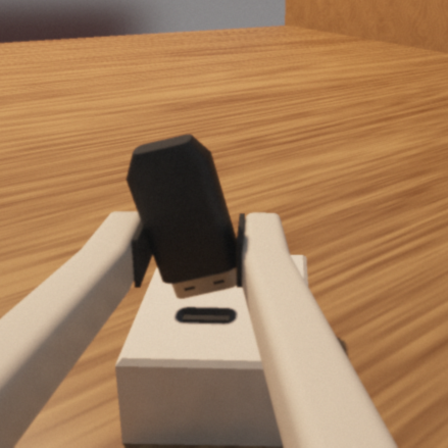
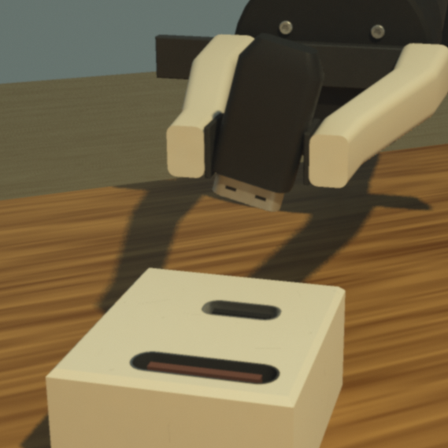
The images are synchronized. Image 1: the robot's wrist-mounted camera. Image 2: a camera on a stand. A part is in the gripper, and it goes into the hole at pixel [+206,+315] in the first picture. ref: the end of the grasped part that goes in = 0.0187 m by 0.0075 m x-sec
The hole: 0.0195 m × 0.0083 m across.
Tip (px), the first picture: [208, 286]
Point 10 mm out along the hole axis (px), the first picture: [205, 289]
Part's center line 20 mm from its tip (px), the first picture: [188, 224]
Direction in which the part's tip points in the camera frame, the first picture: [0.22, 0.92, 0.33]
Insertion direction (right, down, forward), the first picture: [-0.03, 0.95, 0.32]
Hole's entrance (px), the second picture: [241, 310]
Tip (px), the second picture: [246, 199]
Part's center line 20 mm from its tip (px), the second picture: [264, 129]
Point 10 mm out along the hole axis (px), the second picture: [241, 274]
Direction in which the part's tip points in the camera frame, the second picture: [-0.26, 0.90, 0.36]
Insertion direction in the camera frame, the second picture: [-0.02, 0.94, 0.33]
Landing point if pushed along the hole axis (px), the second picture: [246, 280]
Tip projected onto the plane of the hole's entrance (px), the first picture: [210, 355]
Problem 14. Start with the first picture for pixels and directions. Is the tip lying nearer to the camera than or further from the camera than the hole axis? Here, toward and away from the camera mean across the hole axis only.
Nearer
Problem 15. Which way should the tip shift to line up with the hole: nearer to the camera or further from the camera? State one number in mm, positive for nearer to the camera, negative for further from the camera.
-19
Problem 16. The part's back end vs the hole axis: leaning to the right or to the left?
Left
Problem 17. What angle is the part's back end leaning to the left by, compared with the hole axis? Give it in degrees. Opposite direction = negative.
14
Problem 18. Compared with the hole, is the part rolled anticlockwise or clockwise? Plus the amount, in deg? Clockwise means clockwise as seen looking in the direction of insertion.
2° anticlockwise
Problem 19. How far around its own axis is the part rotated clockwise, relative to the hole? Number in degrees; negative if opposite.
-2
